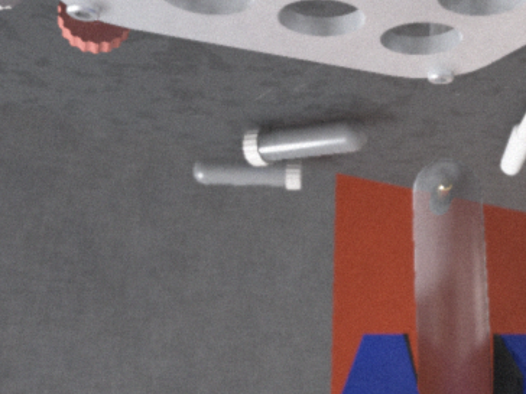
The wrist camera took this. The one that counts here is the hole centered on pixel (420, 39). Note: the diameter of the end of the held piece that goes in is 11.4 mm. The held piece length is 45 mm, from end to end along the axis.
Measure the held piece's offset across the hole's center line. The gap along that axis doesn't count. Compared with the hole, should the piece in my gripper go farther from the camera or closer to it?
It should go closer to the camera.

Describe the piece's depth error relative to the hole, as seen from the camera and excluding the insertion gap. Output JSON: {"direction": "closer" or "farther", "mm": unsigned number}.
{"direction": "farther", "mm": 12.5}

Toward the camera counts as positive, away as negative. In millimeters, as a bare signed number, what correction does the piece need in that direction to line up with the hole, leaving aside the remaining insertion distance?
12.5

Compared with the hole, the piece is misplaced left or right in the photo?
Right

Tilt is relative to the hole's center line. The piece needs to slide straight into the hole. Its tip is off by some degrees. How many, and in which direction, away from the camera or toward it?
3 degrees, toward the camera.
